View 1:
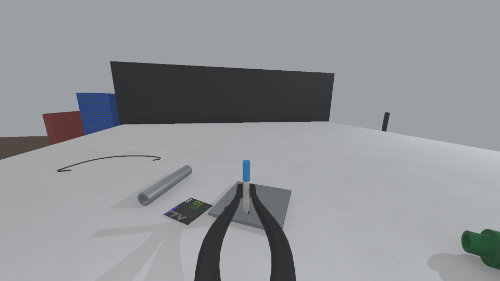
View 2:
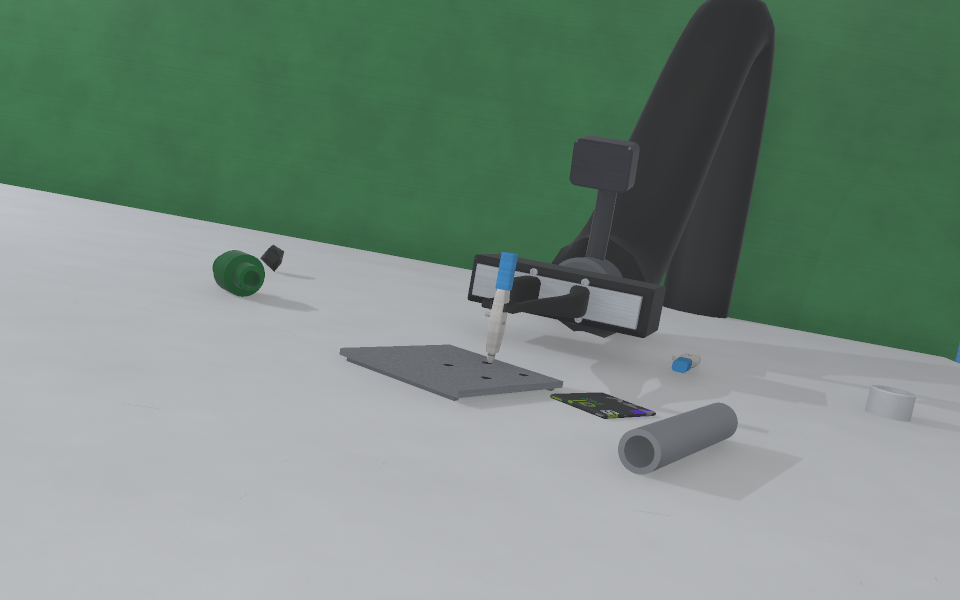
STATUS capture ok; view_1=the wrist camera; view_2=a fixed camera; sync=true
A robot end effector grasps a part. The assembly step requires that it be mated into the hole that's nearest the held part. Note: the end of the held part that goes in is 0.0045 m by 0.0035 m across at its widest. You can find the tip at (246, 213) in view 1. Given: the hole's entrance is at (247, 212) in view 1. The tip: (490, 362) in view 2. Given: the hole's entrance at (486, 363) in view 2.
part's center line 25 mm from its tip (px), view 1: (246, 192)
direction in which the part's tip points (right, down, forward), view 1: [-0.01, 0.97, 0.23]
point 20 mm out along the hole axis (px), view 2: (493, 325)
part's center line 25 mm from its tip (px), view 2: (498, 315)
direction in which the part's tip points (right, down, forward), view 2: [-0.17, 0.98, 0.12]
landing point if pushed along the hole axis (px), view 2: (490, 362)
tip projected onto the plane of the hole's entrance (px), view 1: (245, 213)
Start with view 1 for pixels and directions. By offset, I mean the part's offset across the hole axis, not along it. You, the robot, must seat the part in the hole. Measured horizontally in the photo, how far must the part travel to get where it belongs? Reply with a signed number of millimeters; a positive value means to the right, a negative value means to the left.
+1.1 mm
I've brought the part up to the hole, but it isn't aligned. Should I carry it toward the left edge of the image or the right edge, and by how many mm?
The right edge, 1.1 mm
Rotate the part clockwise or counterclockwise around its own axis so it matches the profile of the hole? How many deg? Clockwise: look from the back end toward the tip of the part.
Hard to tell from this view: somewhere between 56 degrees clockwise and 20 degrees counterclockwise. I'd look again from closer, or from another side.
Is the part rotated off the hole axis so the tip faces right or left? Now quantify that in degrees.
0 degrees
